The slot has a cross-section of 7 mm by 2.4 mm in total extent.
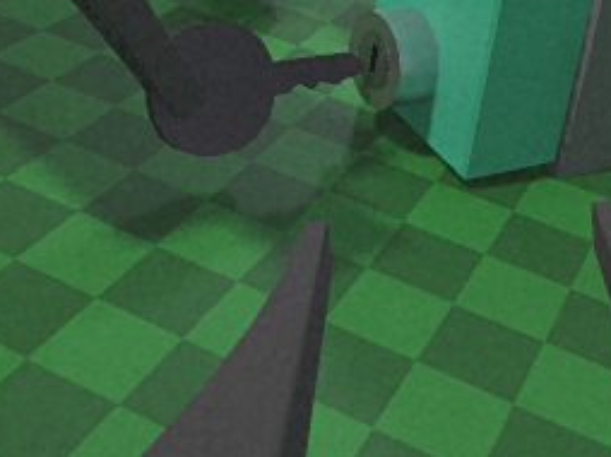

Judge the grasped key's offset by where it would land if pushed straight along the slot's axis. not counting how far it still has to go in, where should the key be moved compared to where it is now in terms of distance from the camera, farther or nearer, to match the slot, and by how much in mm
nearer, 2.1 mm
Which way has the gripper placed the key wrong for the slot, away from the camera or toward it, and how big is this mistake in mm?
Away from the camera, 2.1 mm.
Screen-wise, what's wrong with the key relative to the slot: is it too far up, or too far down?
It's too far down on the screen.
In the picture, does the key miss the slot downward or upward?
It misses downward in the picture.
